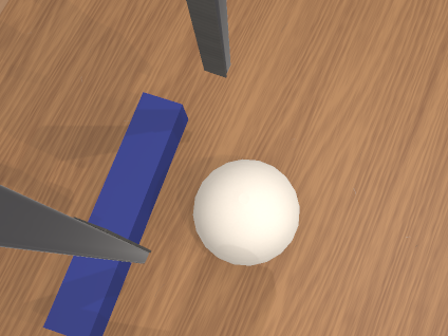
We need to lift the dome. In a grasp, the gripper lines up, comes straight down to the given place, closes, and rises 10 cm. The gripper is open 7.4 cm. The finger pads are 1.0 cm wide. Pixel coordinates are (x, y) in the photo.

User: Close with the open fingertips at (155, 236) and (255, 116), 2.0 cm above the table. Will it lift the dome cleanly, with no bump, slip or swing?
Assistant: No.
